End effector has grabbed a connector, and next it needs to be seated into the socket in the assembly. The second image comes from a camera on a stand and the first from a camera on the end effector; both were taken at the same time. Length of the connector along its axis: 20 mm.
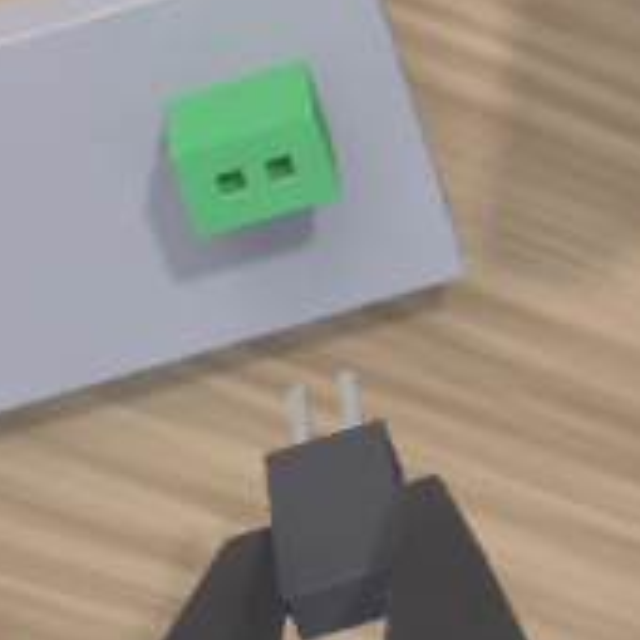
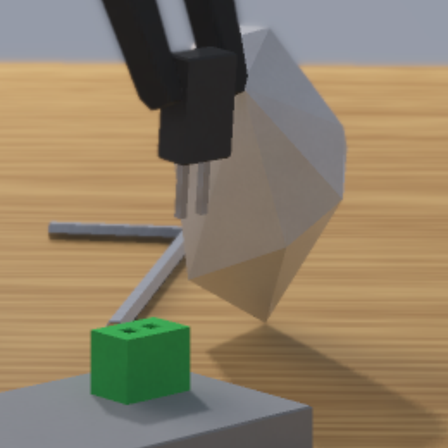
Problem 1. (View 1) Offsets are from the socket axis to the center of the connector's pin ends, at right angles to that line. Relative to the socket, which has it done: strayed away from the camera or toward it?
away

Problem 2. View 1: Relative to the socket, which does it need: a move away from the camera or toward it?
toward

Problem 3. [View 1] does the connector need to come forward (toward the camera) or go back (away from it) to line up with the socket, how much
forward, 7 mm

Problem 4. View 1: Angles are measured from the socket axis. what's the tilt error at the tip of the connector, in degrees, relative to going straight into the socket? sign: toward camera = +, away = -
+4.9°

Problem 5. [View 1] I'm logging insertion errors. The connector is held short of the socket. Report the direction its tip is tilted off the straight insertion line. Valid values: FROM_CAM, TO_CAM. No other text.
TO_CAM

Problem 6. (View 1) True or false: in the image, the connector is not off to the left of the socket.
True

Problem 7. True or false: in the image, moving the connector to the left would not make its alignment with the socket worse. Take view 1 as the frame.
True
